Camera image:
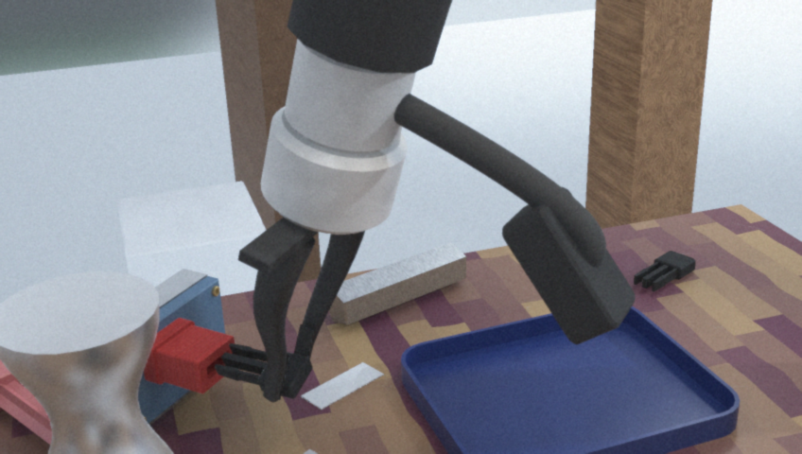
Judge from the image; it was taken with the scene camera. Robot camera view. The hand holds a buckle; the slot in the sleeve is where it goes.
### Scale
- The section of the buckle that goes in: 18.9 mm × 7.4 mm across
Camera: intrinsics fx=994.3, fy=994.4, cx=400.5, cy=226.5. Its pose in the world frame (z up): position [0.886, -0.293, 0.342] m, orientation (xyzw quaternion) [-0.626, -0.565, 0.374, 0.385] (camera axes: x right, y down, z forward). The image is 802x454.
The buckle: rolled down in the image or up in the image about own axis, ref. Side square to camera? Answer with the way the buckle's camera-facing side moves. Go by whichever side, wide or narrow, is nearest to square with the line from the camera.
up

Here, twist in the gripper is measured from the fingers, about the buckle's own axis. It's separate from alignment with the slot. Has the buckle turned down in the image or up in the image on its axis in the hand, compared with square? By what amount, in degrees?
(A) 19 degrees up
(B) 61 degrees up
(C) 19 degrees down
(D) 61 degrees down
C

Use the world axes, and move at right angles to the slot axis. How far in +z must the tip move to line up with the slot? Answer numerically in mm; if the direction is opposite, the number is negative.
-4.5

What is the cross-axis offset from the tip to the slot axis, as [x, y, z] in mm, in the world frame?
[0.5, -0.3, -4.5]

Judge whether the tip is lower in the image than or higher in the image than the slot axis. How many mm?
3.9 mm higher

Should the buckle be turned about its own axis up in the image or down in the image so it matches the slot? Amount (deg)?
20 degrees up

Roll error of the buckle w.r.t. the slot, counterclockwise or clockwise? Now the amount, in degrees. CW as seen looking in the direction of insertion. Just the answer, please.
20 degrees counterclockwise

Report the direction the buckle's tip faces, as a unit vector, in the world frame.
[-0.51, -0.86, 0.00]

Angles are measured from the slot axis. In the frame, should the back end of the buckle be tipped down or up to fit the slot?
down

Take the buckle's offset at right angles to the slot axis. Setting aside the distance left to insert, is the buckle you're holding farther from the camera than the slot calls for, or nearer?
Nearer

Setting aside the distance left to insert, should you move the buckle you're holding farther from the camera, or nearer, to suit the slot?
Farther
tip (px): (224, 358)
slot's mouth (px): (218, 364)
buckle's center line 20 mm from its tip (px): (255, 366)
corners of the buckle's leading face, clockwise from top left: (230, 342), (234, 351), (218, 375), (214, 366)
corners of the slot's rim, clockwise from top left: (206, 367), (228, 349), (230, 362), (208, 380)
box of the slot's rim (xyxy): [206, 349, 230, 380]
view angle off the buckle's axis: 58 degrees
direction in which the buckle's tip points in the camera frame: [-0.90, -0.15, 0.41]
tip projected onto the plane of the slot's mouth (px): (218, 357)
